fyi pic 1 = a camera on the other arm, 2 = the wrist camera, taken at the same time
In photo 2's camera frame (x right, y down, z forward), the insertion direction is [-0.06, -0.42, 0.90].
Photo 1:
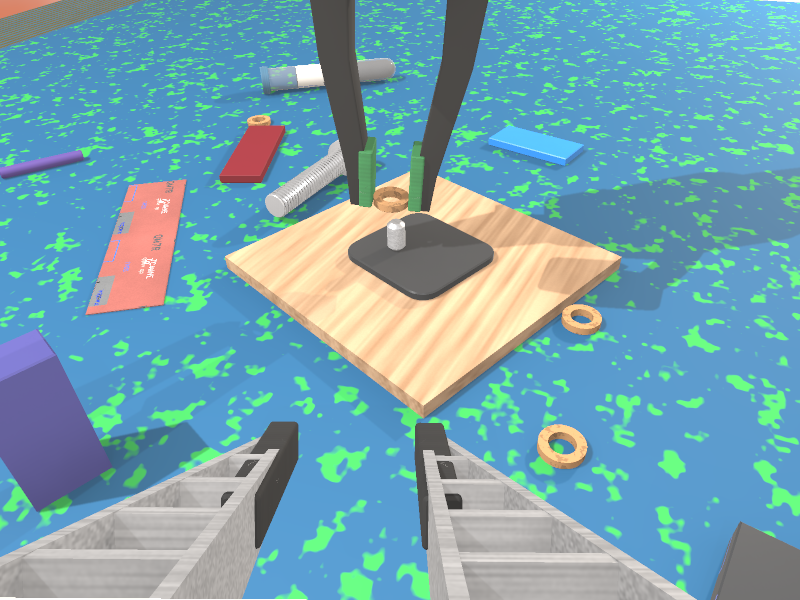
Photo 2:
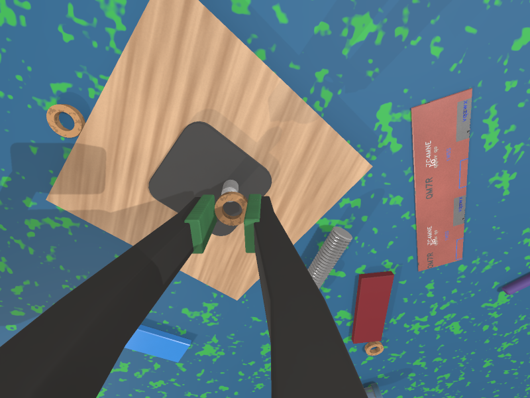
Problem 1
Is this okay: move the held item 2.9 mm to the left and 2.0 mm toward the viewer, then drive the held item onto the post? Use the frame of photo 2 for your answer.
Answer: Not yet. Swing the held item's rear end 5 degrees to the right and 3 degrees away from the viewer, pivoting on its leading end. Then make that move, and push it straight on.
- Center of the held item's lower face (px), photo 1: (391, 202)
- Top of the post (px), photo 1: (395, 221)
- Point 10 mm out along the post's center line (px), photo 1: (395, 204)
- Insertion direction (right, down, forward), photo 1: [0.02, 0.79, 0.62]
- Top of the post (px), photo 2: (229, 196)
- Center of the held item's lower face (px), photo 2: (232, 207)
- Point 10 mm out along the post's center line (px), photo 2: (228, 203)
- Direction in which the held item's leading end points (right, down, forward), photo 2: [0.01, -0.37, 0.93]
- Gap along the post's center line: 9.5 mm
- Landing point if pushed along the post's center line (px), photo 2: (233, 199)
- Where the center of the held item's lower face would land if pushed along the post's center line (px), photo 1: (391, 218)
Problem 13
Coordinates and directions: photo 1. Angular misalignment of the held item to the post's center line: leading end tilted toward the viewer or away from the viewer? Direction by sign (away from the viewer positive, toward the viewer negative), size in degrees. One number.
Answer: +4
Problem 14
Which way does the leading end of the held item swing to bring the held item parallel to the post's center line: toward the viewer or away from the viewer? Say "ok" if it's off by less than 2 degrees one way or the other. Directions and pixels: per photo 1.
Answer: Toward
